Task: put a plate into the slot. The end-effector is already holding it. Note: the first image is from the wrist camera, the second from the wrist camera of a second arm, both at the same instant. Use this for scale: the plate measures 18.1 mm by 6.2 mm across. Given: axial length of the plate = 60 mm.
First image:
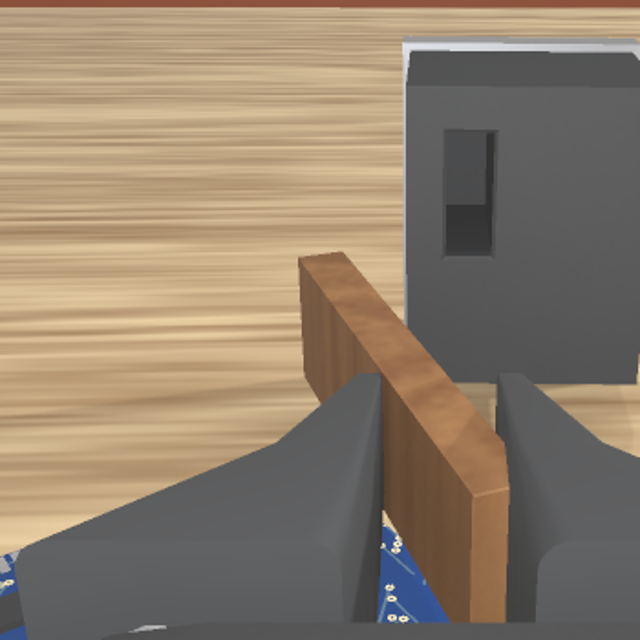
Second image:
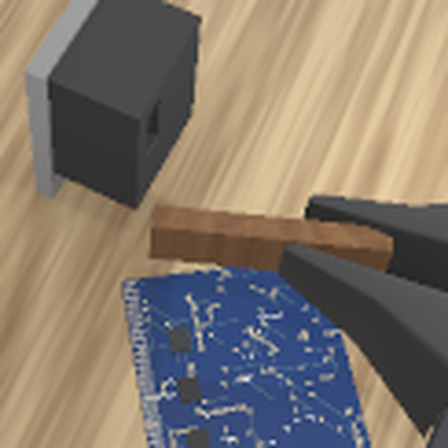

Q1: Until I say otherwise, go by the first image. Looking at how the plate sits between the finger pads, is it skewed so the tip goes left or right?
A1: Left
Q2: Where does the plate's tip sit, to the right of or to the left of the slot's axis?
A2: Left
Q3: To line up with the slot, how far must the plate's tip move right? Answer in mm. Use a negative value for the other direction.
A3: 18.9
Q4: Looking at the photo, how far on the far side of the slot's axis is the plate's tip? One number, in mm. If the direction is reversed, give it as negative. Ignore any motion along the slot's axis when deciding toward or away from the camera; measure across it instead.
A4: 16.0
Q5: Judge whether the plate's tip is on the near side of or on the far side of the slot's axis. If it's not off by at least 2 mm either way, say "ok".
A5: Far side
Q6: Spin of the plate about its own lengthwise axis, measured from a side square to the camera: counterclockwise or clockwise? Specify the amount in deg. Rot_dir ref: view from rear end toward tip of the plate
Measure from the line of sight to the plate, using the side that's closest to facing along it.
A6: Clockwise, 29 degrees
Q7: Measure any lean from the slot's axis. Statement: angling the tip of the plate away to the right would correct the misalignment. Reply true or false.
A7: true
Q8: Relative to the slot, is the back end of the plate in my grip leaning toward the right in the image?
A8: Yes
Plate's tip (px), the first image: (322, 314)
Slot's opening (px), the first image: (469, 196)
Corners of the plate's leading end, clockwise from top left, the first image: (297, 256), (342, 250), (346, 367), (303, 375)
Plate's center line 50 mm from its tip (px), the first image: (461, 511)
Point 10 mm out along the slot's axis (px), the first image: (471, 219)
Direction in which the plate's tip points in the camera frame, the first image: [-0.37, -0.38, 0.85]
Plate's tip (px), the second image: (151, 231)
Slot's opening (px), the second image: (154, 127)
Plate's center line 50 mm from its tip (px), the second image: (347, 252)
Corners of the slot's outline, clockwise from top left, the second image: (161, 97), (158, 136), (147, 155), (149, 117)
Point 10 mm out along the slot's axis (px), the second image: (189, 142)
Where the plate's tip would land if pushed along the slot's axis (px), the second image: (117, 215)
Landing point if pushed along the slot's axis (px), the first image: (329, 286)
